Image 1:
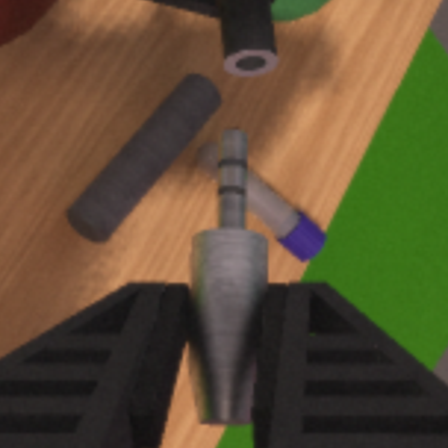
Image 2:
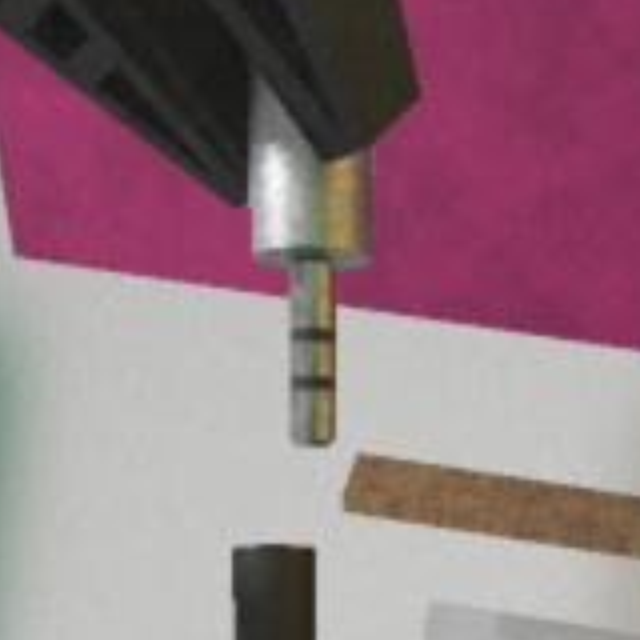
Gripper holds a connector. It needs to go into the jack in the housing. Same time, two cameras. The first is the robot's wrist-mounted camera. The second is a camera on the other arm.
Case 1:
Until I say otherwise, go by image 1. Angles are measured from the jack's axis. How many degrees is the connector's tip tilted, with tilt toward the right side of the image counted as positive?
8°
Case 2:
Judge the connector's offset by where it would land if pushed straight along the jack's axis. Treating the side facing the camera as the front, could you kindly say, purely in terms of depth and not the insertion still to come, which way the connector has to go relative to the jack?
Toward the front
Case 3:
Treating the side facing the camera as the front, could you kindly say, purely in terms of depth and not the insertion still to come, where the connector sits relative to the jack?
Behind it
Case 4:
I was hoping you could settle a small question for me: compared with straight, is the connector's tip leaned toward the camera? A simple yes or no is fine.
No
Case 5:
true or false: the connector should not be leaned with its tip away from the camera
true
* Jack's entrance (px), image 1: (251, 63)
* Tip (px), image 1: (233, 131)
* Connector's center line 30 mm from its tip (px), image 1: (226, 373)
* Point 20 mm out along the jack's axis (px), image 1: (269, 219)
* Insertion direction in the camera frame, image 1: [-0.13, -0.97, 0.20]
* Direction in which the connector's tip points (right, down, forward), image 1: [0.00, -0.97, 0.25]
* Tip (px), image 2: (312, 446)
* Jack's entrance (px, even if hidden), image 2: (273, 549)
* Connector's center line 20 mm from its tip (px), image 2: (312, 175)
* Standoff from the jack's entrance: 7.7 mm
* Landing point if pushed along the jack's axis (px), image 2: (314, 546)
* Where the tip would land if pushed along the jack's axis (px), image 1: (227, 73)
